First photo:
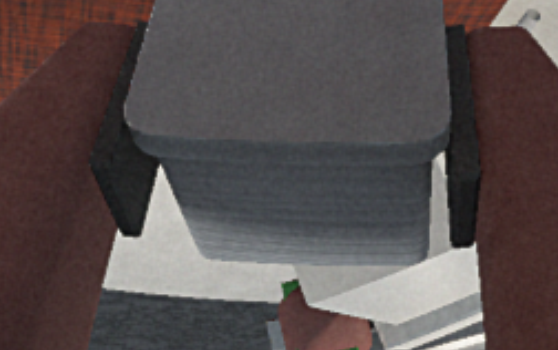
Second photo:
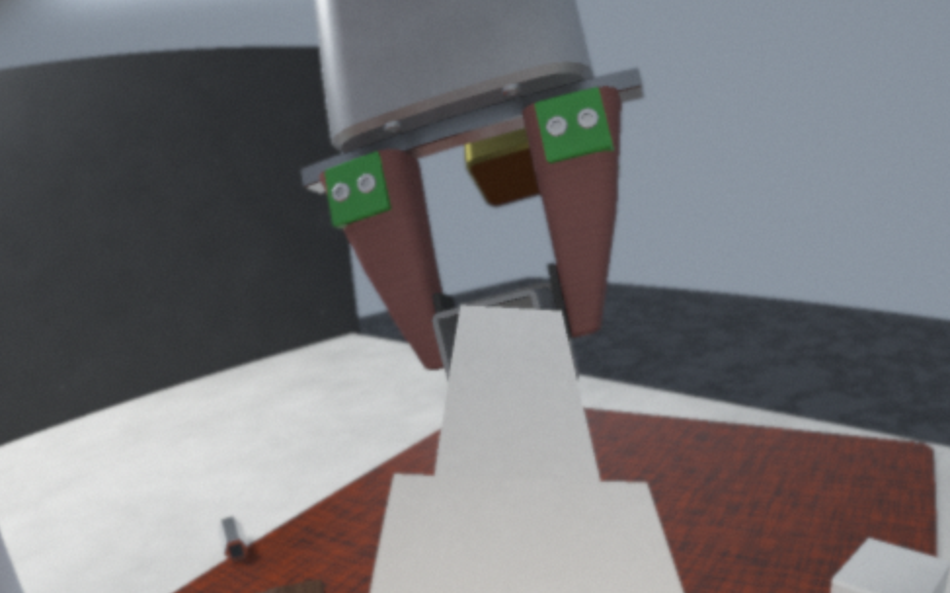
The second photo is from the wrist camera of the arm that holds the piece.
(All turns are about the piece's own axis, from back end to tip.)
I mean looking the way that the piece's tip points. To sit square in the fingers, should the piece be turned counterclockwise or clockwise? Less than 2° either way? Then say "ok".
counterclockwise
